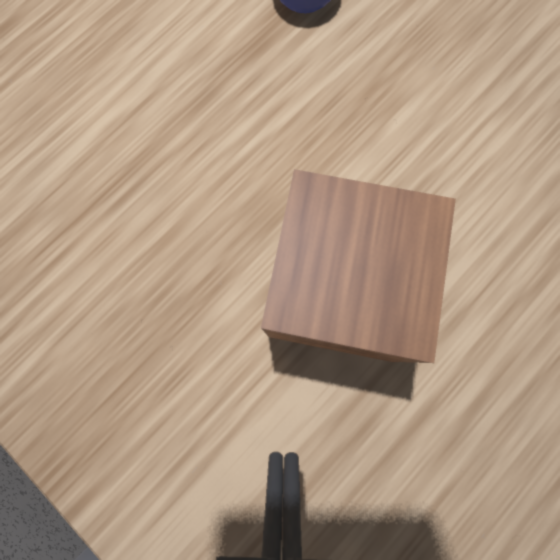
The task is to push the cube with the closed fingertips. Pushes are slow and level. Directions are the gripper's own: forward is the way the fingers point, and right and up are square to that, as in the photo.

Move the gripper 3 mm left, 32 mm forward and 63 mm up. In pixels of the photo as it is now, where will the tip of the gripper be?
[279, 274]

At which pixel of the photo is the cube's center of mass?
[348, 277]

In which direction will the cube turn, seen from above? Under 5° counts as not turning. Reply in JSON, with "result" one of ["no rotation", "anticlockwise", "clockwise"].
{"result": "clockwise"}
